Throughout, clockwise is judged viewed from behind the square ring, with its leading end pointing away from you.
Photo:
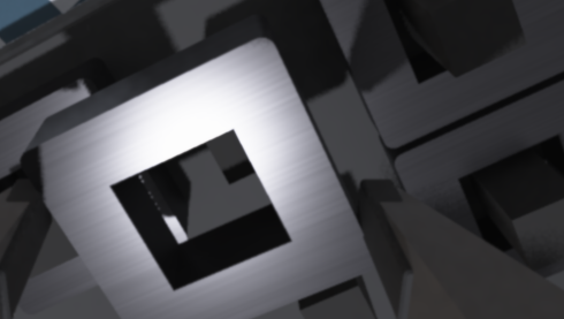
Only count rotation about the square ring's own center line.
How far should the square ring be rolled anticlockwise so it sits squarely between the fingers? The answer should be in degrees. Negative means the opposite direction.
-27
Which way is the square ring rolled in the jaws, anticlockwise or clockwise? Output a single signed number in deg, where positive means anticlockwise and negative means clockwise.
+27
